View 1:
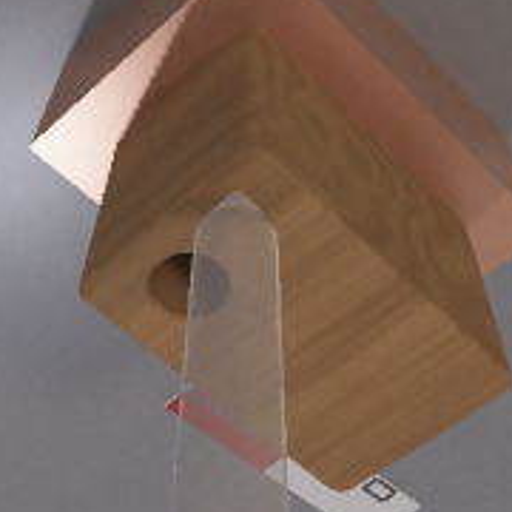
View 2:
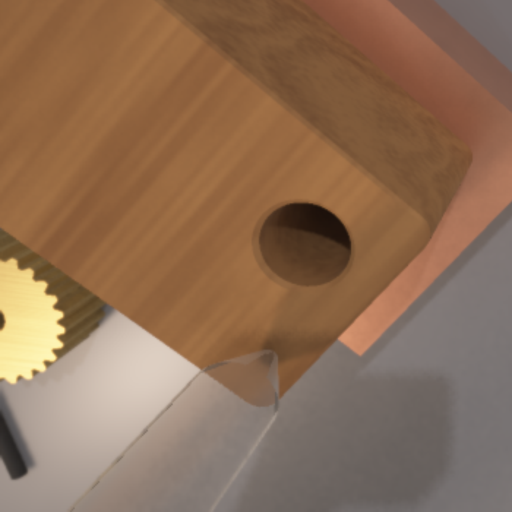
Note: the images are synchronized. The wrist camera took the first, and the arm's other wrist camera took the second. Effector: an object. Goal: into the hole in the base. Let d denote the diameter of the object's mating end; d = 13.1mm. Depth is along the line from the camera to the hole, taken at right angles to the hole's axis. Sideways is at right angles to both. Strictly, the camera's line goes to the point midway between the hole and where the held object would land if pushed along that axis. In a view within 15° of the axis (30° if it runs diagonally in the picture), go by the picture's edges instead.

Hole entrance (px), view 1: (189, 288)
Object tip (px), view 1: (237, 198)
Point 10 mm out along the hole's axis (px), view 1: (185, 326)
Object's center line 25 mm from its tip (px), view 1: (234, 293)
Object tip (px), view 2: (267, 358)
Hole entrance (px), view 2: (303, 246)
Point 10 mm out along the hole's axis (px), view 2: (277, 272)
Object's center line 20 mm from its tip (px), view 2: (204, 436)
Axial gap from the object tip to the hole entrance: 0.2 mm
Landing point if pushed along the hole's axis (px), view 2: (268, 357)
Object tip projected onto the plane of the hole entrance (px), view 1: (237, 198)

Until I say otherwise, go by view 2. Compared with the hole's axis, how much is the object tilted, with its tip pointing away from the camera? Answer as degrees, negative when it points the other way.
-1

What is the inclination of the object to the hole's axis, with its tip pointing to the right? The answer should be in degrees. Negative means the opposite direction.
0

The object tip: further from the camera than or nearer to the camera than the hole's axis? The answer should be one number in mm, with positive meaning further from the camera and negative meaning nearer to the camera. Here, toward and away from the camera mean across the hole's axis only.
19.6
